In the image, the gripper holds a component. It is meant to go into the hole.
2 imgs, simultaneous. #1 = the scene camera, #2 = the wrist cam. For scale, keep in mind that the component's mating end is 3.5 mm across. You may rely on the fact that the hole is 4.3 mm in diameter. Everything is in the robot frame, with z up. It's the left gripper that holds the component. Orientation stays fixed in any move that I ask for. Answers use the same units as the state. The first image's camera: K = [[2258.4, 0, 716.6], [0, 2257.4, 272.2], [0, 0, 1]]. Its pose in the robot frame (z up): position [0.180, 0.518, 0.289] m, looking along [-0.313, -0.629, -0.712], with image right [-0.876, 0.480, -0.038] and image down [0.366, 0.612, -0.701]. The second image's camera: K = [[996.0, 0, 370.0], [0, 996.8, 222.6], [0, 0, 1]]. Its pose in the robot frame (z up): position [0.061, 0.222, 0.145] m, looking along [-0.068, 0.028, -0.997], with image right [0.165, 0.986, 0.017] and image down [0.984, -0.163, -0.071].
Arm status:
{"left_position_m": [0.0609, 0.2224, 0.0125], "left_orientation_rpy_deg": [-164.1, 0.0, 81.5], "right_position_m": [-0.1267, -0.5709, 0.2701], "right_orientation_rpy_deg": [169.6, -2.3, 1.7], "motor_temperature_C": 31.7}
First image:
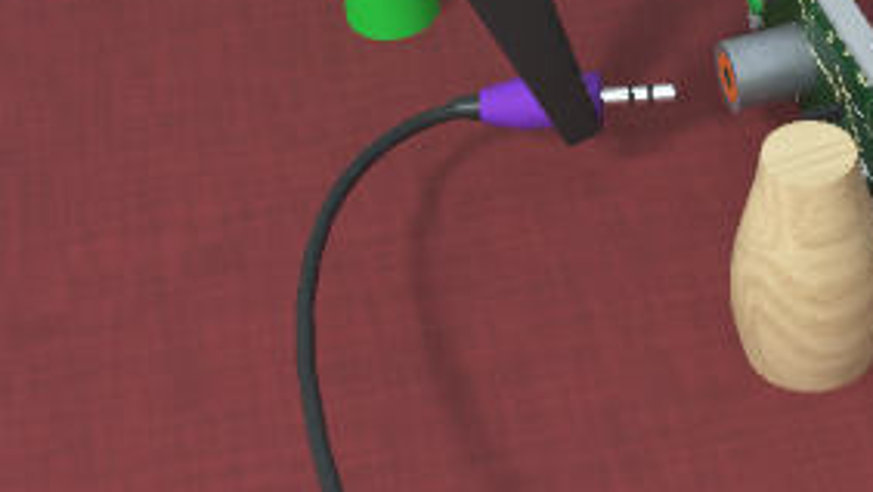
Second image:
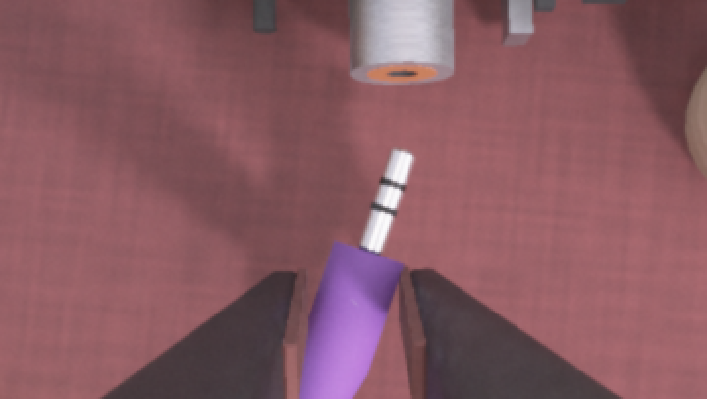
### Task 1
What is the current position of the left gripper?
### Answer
[0.0609, 0.2224, 0.0125]
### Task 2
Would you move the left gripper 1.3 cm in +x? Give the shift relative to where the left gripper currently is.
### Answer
[0.0130, 0.0000, 0.0000]
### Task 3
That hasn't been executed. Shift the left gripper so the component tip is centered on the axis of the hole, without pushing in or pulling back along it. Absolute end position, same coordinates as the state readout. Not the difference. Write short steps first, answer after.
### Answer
Now at [0.0609, 0.2224, 0.0125]
Move by [0.0000, -0.0001, 0.0001]
x: 0.0609 + 0.0000 = 0.0609
y: 0.2224 - 0.0001 = 0.2223
z: 0.0125 + 0.0001 = 0.0126
Answer: [0.0609, 0.2223, 0.0126]
